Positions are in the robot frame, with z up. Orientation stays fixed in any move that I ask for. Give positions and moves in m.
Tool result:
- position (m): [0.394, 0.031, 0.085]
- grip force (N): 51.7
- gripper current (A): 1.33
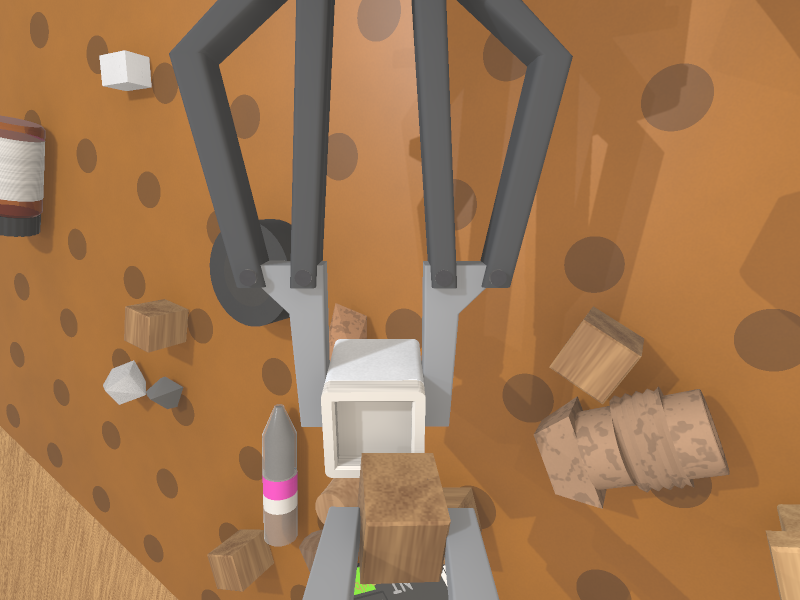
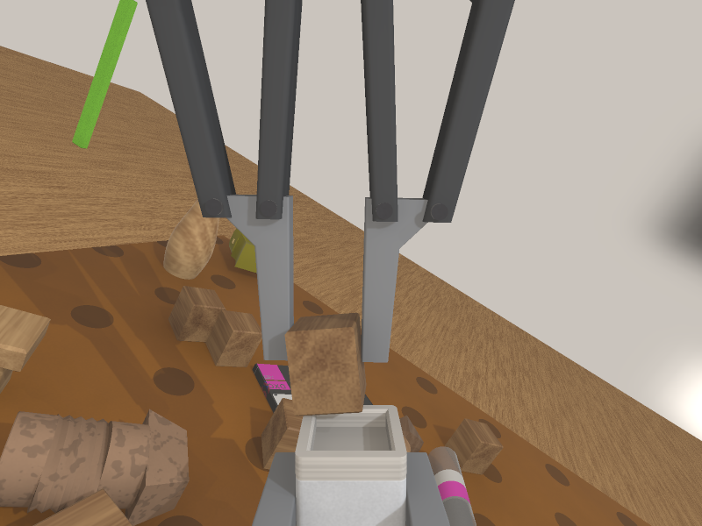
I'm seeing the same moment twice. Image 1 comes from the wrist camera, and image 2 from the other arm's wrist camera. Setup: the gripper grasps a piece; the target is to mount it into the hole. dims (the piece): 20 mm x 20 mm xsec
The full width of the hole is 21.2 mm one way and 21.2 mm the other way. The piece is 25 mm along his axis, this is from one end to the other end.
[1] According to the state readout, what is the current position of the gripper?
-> [0.394, 0.031, 0.085]

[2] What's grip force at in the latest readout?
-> 51.7 N
